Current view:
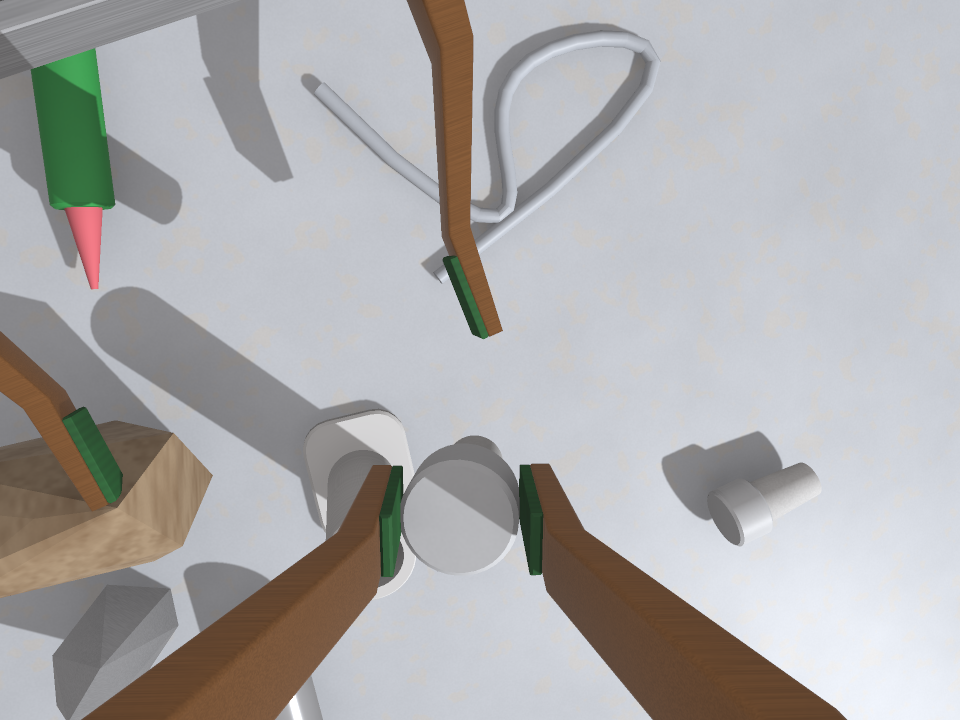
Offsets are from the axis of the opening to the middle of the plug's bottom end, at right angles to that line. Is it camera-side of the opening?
Yes.
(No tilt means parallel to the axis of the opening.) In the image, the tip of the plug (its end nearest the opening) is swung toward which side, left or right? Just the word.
right
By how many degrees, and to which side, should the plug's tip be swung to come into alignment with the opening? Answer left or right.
15.2 degrees, left
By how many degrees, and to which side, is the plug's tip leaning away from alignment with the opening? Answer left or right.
15.2 degrees, right
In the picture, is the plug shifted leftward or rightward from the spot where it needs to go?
It's shifted rightward.
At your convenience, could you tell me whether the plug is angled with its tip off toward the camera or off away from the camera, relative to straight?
Away
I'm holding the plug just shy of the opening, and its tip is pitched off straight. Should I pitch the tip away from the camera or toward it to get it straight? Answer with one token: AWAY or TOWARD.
TOWARD
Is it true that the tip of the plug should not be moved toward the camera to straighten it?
No
